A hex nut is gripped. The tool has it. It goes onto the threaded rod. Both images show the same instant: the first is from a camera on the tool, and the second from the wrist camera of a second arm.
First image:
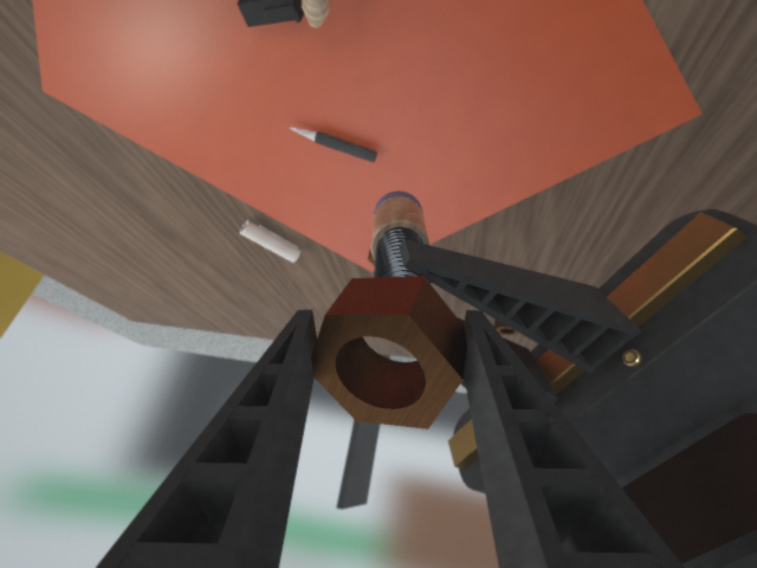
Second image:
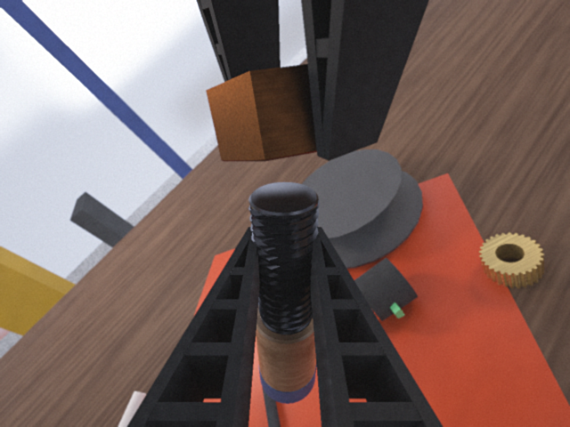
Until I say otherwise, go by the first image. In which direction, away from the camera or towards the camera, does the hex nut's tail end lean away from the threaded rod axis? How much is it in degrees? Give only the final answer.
1° towards
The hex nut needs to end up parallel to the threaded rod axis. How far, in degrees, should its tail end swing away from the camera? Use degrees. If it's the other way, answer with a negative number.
1
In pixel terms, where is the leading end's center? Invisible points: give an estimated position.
[397, 330]
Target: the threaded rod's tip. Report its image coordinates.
[403, 316]
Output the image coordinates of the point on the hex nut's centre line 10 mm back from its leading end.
[384, 361]
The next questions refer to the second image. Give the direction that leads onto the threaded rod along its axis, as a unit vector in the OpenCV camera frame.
[0.02, 0.86, 0.52]
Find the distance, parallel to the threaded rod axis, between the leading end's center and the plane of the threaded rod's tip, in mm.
9.4 mm
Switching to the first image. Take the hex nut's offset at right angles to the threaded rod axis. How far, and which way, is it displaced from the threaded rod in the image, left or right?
1.5 mm left
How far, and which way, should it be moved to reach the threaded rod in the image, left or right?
1.5 mm right
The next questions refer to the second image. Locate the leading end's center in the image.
[291, 149]
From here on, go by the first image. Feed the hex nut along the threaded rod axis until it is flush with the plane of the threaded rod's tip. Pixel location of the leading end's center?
[396, 305]
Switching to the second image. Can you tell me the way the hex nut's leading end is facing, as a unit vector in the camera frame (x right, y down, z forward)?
[0.15, 0.94, 0.31]
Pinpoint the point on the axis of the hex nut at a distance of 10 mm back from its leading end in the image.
[284, 99]
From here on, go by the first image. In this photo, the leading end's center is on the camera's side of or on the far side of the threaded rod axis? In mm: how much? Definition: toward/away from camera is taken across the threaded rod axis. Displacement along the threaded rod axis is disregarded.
3.3 mm to the camera's side
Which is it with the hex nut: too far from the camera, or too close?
Too close to the camera, 3.3 mm.
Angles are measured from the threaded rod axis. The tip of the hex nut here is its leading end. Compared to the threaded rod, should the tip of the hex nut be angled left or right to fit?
Left.
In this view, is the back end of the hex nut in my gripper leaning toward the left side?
Yes
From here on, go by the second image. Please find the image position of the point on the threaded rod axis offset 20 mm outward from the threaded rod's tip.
[281, 98]
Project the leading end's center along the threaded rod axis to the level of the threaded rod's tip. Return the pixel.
[291, 189]
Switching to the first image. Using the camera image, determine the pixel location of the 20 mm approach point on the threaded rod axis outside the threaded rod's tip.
[407, 378]
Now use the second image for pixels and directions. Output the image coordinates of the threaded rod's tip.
[283, 195]
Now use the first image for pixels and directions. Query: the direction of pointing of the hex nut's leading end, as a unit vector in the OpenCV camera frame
[0.28, -0.48, 0.83]
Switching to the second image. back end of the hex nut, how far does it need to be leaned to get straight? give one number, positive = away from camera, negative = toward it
-13°
